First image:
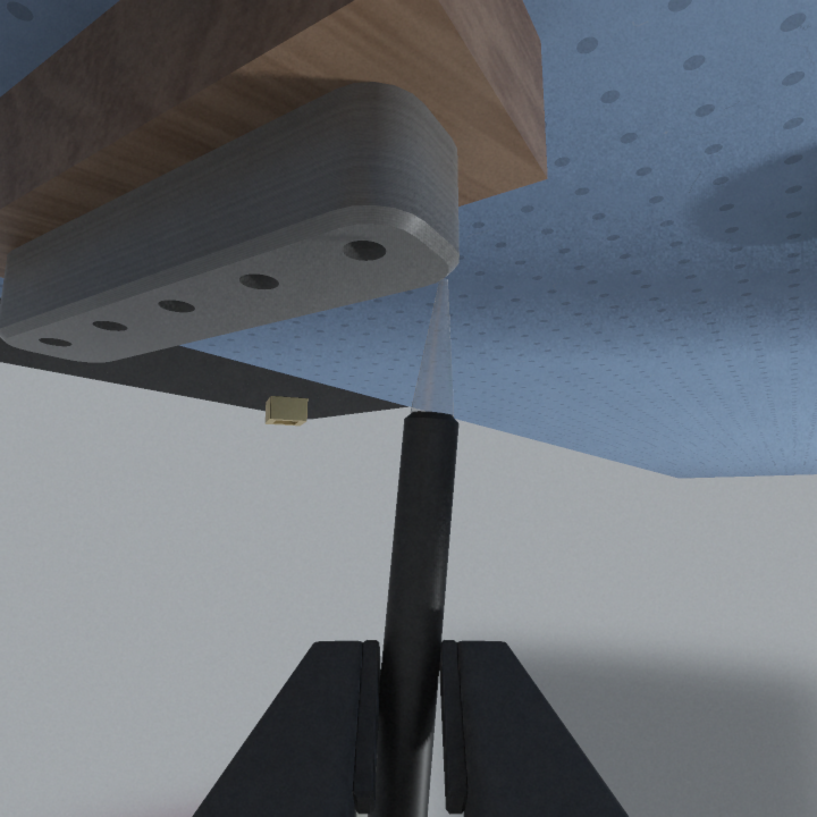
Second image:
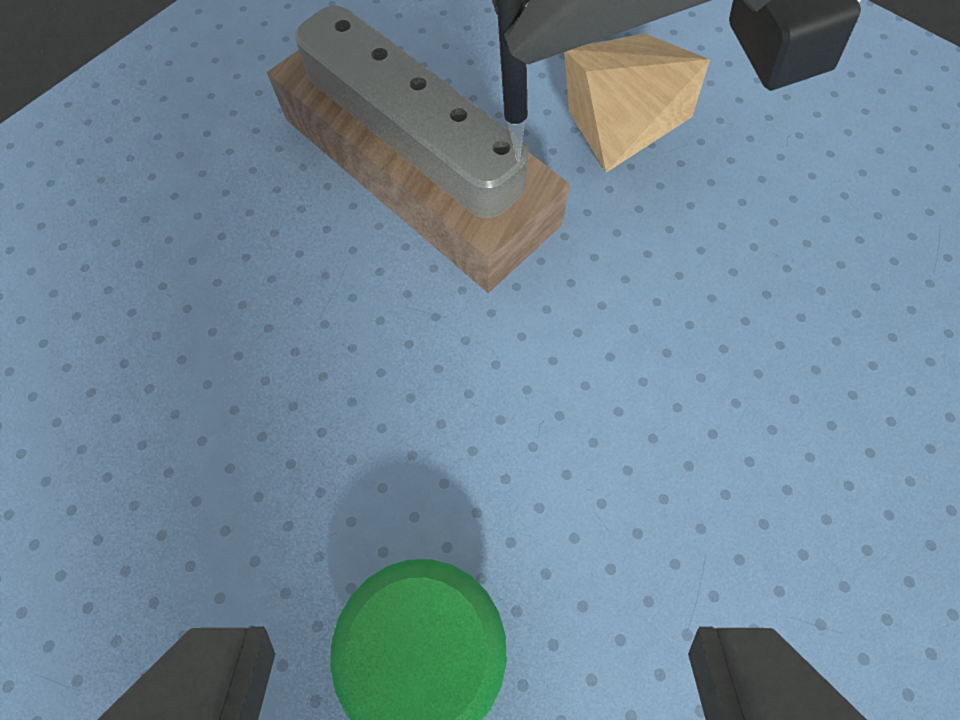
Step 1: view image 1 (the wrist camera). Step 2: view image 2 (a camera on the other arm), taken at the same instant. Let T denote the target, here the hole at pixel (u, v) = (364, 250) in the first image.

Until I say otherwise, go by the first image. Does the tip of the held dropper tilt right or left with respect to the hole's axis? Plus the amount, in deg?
5° right
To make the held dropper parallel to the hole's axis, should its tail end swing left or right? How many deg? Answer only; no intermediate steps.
5° right
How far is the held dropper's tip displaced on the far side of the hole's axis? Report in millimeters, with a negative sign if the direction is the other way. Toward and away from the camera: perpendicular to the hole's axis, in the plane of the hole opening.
-3.0
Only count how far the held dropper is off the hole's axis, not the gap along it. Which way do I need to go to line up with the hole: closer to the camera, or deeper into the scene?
Deeper into the scene.
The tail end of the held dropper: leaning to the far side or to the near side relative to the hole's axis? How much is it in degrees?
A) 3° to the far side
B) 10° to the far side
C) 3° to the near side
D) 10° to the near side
A
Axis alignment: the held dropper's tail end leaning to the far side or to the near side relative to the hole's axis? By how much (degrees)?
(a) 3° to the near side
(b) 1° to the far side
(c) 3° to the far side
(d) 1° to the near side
c
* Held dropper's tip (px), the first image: (443, 279)
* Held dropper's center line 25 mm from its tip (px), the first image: (428, 452)
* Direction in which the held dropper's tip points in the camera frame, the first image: [0.09, -0.99, 0.13]
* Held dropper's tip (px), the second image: (518, 160)
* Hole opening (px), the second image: (501, 147)
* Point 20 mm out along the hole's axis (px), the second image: (502, 107)
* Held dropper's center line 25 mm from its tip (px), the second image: (515, 104)
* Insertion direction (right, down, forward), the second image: [0.01, 0.37, 0.93]
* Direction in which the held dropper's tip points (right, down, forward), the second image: [0.09, 0.44, 0.90]
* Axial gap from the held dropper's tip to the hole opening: 5.9 mm
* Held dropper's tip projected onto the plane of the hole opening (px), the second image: (517, 171)
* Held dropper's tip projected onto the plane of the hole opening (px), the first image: (443, 242)
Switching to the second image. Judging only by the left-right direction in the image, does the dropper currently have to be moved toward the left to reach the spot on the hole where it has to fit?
Yes
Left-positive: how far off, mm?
-6.3 mm
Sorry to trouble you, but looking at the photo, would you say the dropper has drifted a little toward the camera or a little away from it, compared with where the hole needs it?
toward
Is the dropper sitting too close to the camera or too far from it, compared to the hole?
Too close
